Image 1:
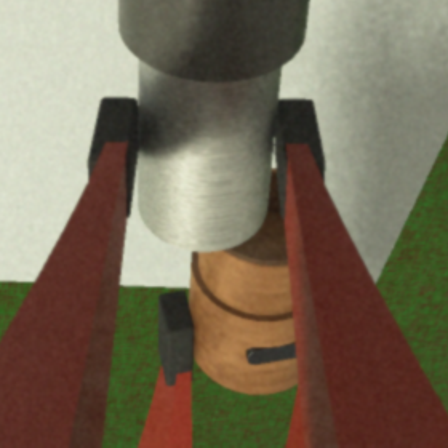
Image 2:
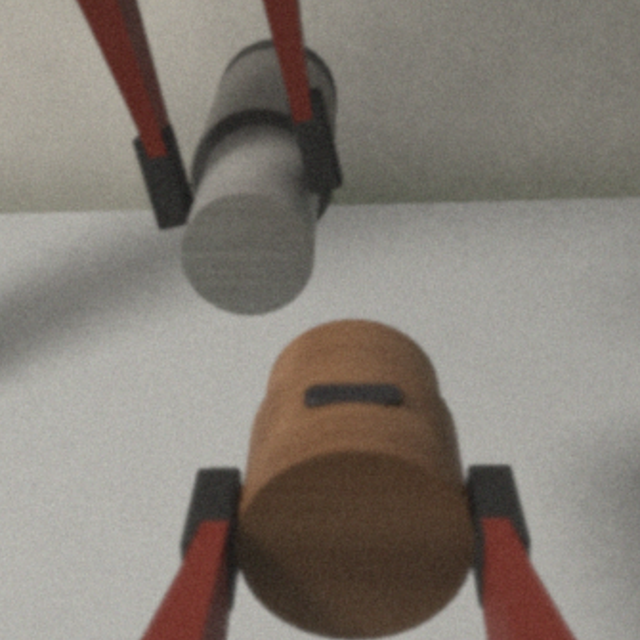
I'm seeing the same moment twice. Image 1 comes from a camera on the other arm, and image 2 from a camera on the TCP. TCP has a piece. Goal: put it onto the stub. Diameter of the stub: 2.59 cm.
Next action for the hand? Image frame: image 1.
Shift the piece 1.40 cm to the left and 2.18 cm toward the viewer. Then guide it straight on.
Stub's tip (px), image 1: (202, 200)
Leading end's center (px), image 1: (267, 213)
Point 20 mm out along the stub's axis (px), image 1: (198, 269)
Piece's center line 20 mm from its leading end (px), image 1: (260, 271)
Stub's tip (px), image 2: (247, 256)
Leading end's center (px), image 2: (352, 394)
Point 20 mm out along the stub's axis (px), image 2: (238, 302)
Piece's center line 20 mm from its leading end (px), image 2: (353, 458)
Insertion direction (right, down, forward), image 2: [0.01, -0.44, 0.90]
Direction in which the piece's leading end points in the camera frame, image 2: [0.01, -0.44, 0.90]
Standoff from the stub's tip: 2.44 cm
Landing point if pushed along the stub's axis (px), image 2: (352, 330)
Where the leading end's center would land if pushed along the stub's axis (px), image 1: (275, 133)
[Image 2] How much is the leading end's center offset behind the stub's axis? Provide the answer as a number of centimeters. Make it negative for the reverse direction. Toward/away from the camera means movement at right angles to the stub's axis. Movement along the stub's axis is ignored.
1.44
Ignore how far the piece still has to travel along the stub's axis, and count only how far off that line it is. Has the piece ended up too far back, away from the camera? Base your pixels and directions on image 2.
Yes
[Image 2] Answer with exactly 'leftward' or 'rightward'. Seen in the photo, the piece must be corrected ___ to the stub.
leftward
